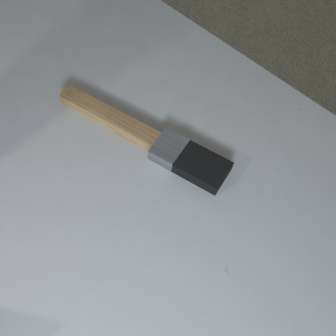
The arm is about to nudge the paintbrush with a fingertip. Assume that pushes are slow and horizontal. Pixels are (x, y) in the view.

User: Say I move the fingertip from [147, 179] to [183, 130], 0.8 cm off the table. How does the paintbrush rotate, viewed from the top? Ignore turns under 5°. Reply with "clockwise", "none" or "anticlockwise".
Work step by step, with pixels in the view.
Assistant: In the view, it goes mostly up.
The center of mass is at [149, 139].
The push's line passes right of the center of mass.
Pushing up, right of the center of mass, turns it counterclockwise.
Answer: anticlockwise
